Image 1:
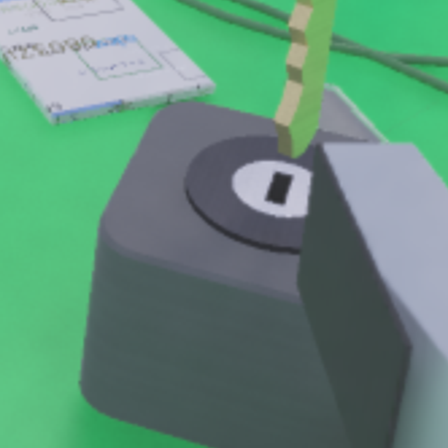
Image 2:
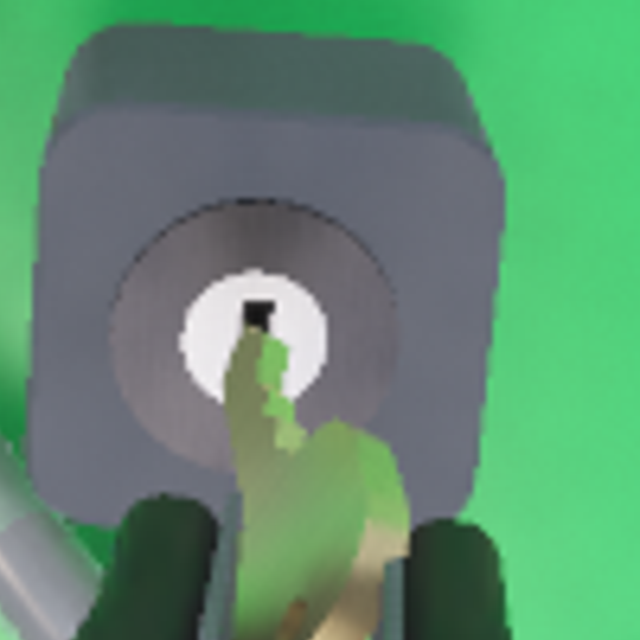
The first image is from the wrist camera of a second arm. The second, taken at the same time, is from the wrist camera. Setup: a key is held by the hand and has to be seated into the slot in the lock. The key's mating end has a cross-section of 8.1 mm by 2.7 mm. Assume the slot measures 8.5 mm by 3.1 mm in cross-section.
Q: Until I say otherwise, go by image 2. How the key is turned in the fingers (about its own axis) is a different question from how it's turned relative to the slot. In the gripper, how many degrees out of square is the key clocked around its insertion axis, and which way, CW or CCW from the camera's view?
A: 28° CW
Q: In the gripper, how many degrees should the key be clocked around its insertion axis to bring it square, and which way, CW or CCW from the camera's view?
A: 28° CCW
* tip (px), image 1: (290, 152)
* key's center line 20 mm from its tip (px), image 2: (275, 449)
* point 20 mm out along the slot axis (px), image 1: (306, 75)
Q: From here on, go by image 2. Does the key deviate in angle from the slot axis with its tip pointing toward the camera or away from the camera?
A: toward
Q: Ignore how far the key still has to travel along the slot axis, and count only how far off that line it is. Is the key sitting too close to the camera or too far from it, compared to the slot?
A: Too close
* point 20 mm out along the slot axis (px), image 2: (257, 423)
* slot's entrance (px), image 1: (279, 188)
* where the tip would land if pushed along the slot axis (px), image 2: (251, 305)
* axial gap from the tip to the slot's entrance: 9.1 mm
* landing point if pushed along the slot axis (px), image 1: (278, 202)
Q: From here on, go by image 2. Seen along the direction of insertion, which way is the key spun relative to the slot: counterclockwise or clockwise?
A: It's spun clockwise.
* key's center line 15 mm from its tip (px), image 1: (304, 56)
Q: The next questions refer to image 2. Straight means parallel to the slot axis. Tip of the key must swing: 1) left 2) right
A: 2
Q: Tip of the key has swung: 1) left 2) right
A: 1
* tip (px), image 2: (252, 339)
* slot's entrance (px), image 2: (255, 340)
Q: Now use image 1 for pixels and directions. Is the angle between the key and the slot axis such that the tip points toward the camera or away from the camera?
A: toward
